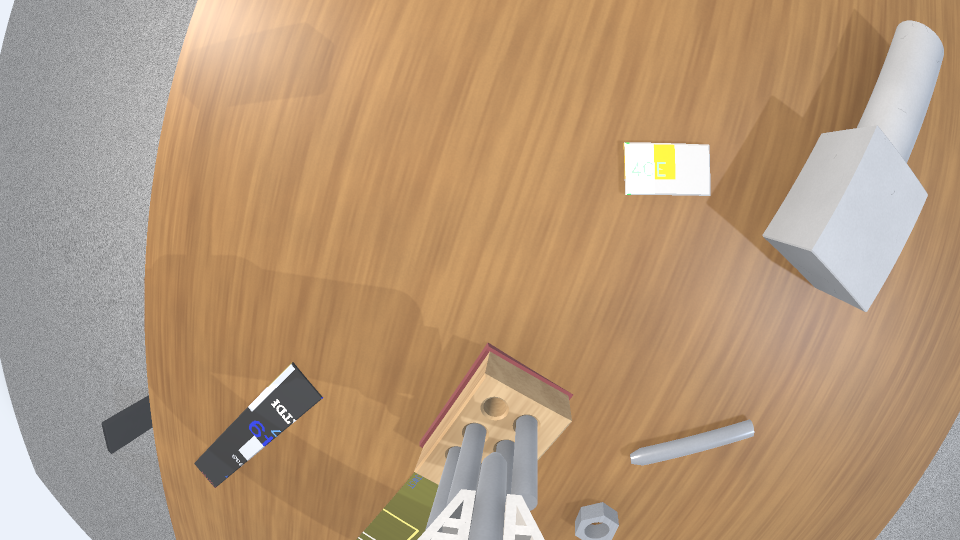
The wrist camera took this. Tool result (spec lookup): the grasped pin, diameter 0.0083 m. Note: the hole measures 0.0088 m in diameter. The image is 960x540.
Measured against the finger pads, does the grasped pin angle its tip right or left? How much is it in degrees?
0°
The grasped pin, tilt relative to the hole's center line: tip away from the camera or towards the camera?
away
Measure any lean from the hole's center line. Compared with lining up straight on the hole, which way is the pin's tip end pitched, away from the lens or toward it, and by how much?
Away from the lens, 9°
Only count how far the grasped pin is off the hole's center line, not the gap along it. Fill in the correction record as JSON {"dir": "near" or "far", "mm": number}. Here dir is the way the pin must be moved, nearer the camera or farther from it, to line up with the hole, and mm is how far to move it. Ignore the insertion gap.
{"dir": "near", "mm": 2.5}
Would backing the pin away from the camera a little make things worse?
Yes
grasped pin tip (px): (495, 457)
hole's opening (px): (494, 408)
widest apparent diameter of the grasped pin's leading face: 14 px
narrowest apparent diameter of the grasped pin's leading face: 11 px
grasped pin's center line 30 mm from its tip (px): (489, 513)
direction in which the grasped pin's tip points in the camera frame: [0.09, -0.09, 0.99]
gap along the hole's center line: 26.2 mm
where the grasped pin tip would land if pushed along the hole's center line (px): (501, 414)
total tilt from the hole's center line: 9°
